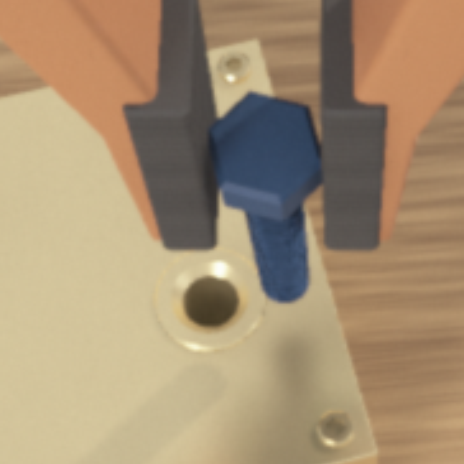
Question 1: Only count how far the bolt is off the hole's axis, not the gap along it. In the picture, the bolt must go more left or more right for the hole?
More left
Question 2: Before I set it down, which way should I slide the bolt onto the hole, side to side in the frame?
Left
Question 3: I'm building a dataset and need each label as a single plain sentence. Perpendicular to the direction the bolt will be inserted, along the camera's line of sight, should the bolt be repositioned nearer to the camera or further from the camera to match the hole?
It should be repositioned further from the camera.
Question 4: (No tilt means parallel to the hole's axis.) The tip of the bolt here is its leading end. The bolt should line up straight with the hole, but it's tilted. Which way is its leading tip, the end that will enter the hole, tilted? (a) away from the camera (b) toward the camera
a
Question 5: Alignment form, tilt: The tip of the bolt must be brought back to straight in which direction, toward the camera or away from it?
The tip must be brought back 8.4° toward the camera.
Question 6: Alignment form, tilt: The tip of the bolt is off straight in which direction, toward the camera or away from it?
The tip is off straight by 8.4° away from the camera.
